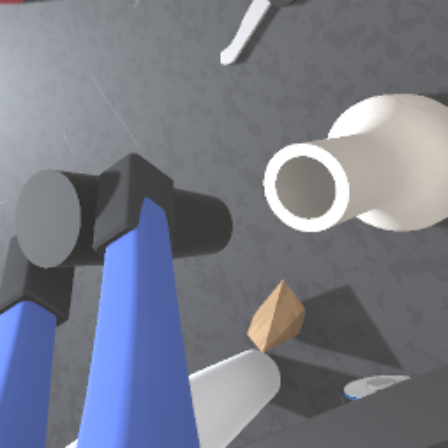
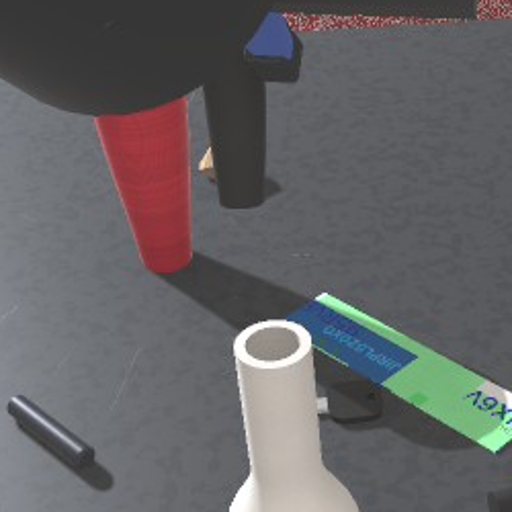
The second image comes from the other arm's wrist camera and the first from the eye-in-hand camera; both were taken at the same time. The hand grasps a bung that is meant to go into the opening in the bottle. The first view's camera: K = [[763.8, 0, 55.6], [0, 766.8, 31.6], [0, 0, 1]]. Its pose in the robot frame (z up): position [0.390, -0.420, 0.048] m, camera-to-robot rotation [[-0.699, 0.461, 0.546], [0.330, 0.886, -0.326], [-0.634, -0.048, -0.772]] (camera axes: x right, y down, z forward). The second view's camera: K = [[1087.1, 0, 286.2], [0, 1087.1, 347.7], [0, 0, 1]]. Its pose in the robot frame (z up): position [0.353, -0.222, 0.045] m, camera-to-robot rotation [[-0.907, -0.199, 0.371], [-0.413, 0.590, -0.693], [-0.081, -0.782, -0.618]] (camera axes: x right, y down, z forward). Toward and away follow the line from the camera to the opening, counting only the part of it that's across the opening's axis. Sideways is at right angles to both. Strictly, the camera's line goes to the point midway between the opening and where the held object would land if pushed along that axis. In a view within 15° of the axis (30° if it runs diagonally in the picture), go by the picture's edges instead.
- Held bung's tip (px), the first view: [208, 224]
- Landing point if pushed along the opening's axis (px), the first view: [295, 197]
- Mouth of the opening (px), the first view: [304, 187]
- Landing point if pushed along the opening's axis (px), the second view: [259, 344]
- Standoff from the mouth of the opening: 45.2 mm
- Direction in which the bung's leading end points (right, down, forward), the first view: [0.72, 0.19, 0.67]
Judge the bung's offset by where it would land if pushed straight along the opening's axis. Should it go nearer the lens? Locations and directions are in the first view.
Yes
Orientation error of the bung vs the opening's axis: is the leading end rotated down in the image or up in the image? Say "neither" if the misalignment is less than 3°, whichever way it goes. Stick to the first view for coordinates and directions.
Down
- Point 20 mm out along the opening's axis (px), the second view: [265, 283]
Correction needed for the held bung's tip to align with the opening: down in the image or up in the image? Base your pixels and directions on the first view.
Up
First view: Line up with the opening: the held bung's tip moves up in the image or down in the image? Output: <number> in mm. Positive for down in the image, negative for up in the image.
-1.7
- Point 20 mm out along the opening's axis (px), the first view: [271, 197]
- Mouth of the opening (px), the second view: [272, 343]
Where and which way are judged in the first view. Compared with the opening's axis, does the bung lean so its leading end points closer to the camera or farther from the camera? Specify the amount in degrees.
Closer, 4°
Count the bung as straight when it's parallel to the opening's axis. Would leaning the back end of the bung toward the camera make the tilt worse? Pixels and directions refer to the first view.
No
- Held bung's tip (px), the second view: [242, 201]
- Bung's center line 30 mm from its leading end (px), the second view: [233, 80]
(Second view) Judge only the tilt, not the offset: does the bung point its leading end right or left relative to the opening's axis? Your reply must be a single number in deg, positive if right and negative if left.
-3
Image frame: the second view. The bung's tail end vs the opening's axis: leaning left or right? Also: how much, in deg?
Right, 3°
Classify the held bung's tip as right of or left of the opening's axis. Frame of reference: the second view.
Left
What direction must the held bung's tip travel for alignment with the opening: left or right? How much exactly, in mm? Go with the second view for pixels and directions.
Right, 3.6 mm
